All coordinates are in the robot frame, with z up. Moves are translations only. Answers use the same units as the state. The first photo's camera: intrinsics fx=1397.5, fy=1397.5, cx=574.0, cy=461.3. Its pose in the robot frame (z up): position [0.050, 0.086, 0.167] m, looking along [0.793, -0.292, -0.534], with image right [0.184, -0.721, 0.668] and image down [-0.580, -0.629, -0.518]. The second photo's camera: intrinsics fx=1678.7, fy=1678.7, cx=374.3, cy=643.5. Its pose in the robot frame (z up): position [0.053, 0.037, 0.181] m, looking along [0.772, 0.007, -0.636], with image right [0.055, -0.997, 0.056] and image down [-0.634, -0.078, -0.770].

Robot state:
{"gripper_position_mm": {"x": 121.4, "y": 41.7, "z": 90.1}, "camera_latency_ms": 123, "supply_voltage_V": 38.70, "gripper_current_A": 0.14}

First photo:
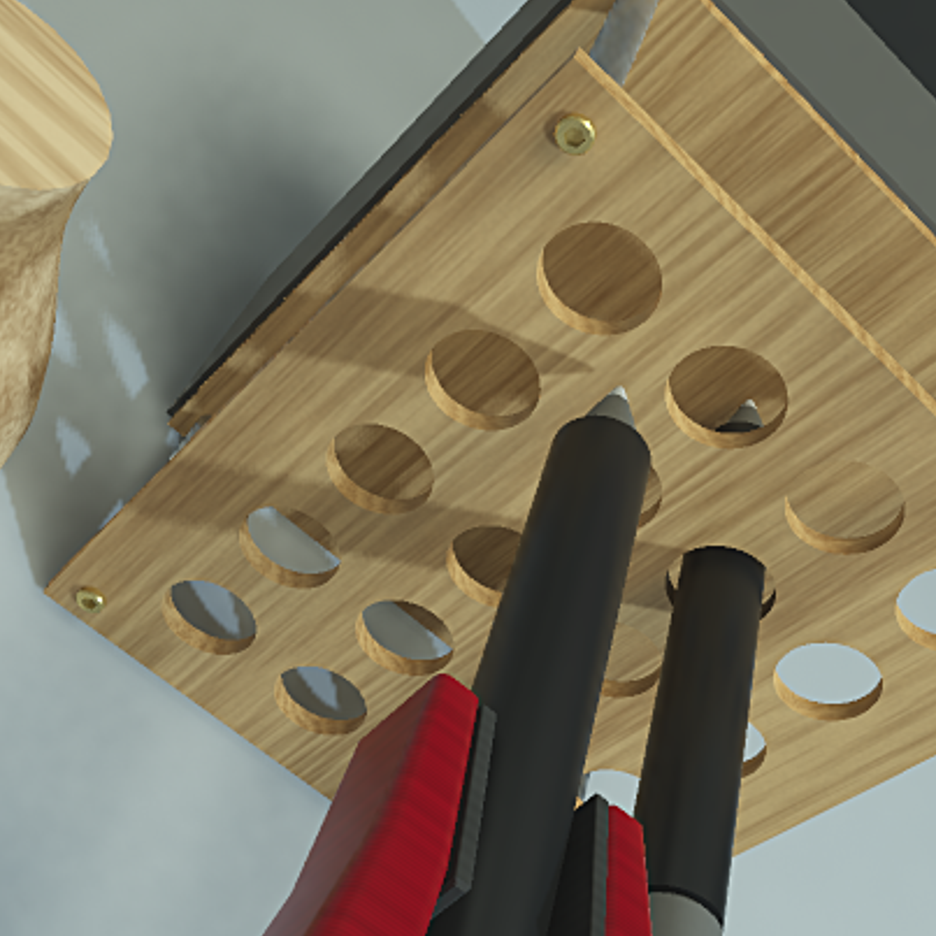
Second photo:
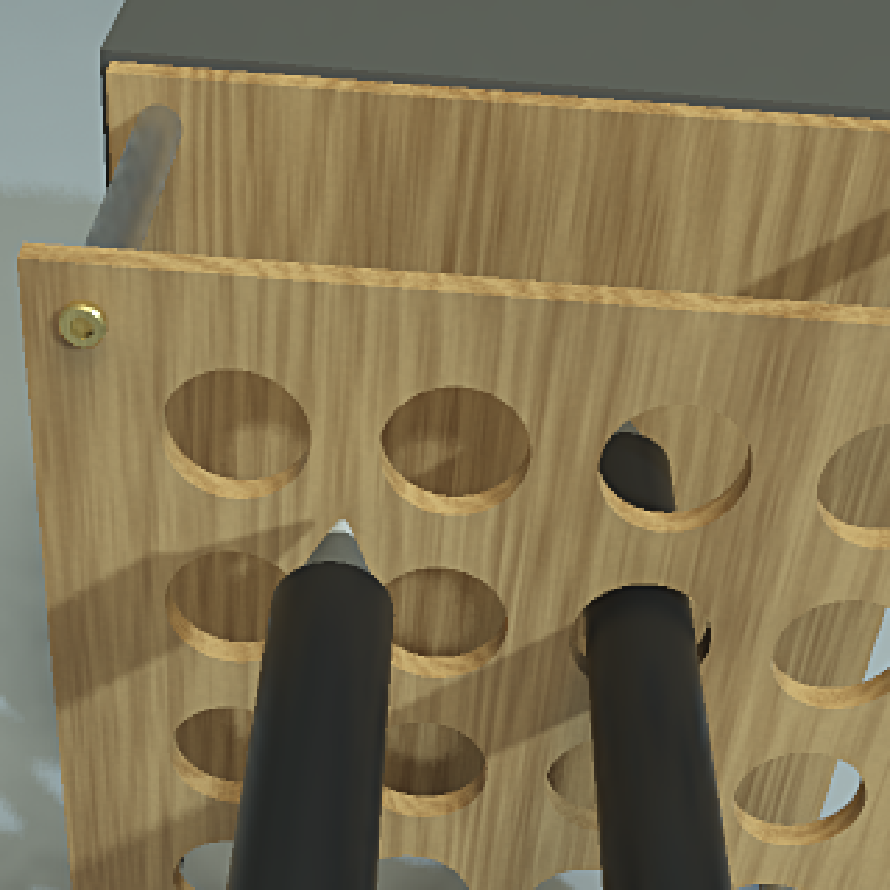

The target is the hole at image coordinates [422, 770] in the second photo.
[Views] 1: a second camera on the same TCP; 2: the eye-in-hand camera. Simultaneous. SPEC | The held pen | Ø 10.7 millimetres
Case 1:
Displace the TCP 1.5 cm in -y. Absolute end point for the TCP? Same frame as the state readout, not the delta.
{"x": 121.4, "y": 26.7, "z": 90.1}

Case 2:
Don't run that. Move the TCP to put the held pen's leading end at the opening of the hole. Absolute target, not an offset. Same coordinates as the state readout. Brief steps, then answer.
Now at {"x": 121.4, "y": 41.7, "z": 90.1}
Move by {"x": 3.2, "y": -9.8, "z": -33.4}
x: 121.4 + 3.2 = 124.6
y: 41.7 - 9.8 = 31.9
z: 90.1 - 33.4 = 56.7
Answer: {"x": 124.6, "y": 31.9, "z": 56.7}
